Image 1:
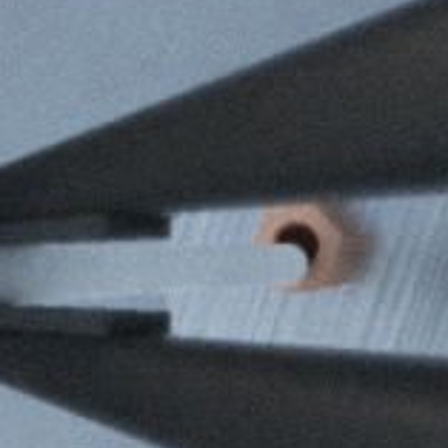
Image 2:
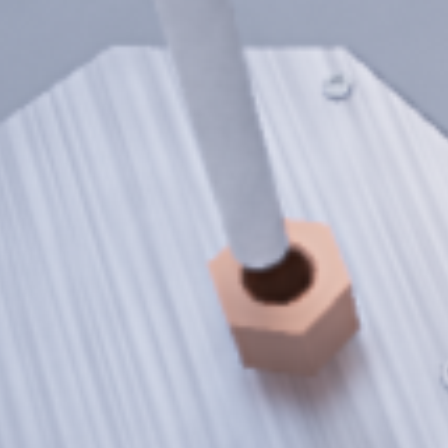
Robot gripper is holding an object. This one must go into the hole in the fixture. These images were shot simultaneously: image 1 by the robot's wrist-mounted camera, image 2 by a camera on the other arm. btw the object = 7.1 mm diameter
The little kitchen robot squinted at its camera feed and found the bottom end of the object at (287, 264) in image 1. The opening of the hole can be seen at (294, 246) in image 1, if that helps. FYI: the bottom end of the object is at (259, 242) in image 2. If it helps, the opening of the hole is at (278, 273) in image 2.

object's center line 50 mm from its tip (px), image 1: (146, 269)
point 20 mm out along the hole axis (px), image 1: (248, 243)
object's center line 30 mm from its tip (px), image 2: (216, 85)
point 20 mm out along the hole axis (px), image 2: (252, 182)
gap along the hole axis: 3.0 mm
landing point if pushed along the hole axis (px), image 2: (262, 255)
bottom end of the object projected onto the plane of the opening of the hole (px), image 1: (294, 264)
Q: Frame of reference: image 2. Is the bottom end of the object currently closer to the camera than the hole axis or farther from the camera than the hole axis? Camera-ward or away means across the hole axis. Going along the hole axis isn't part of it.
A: farther
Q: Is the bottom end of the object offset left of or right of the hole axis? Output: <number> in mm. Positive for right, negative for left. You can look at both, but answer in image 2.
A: -1.2
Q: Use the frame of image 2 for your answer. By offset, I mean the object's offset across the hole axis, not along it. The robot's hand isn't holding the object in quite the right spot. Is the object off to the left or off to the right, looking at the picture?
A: It's off to the left.
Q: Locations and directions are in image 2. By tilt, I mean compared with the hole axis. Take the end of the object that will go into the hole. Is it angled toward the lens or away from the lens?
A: Toward the lens
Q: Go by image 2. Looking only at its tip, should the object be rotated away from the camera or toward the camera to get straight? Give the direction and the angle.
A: Away from the camera, 2°
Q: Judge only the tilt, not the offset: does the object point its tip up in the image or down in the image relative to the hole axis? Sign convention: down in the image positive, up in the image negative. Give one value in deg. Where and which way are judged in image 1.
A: -1
